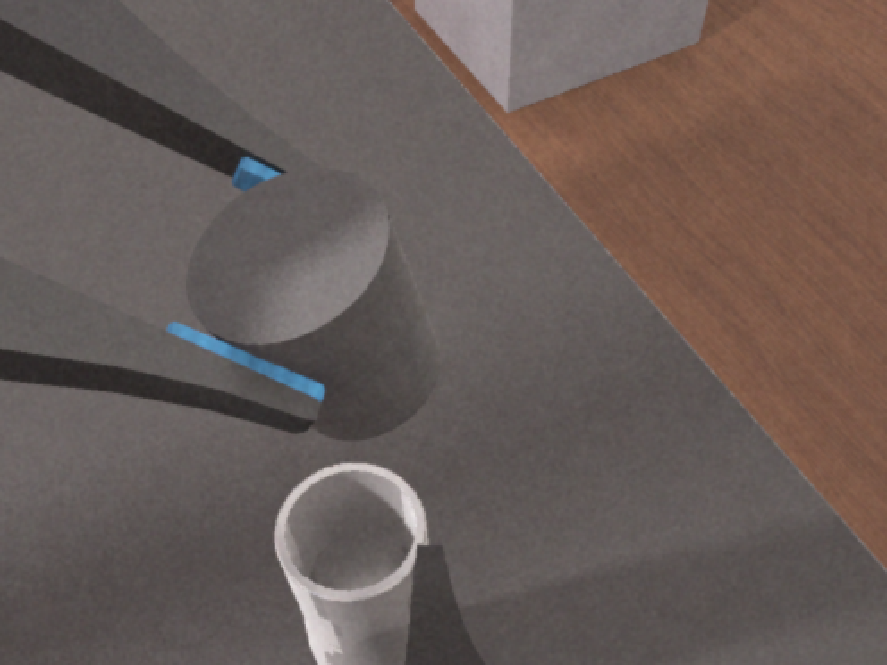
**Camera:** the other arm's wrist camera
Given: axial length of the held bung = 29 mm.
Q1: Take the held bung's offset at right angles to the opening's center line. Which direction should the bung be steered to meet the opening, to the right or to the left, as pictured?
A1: It should be steered to the left.
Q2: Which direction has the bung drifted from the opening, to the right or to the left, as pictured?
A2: It has drifted to the right.
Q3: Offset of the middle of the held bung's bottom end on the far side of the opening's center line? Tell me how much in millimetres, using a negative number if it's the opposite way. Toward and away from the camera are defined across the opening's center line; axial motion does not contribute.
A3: 0
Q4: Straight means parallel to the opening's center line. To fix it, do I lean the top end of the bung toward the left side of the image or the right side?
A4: Right side
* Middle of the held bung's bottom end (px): (365, 370)
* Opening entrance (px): (350, 527)
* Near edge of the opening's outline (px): (362, 588)
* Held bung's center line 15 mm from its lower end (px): (327, 314)
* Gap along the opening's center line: 49 mm
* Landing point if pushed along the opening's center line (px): (389, 517)
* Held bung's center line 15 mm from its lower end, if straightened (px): (354, 305)
